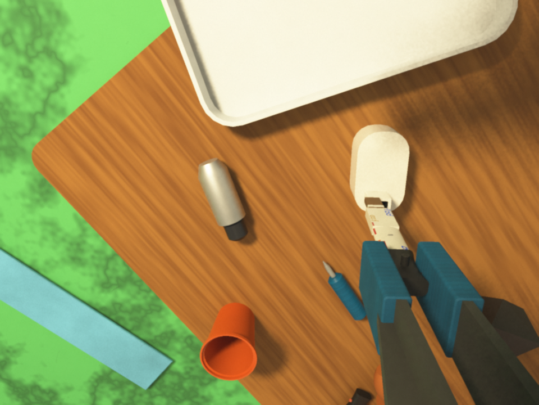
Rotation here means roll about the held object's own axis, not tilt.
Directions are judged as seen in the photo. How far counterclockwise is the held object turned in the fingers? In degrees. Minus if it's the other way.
-1
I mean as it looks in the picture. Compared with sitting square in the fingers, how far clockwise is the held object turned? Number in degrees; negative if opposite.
+1
